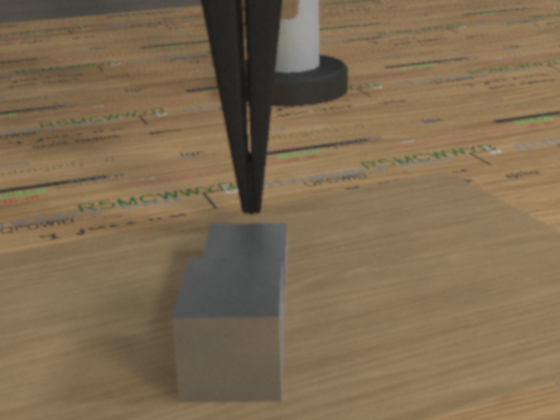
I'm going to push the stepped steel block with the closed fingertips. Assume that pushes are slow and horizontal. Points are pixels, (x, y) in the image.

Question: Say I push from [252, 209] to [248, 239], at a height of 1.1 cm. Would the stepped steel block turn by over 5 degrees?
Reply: No.
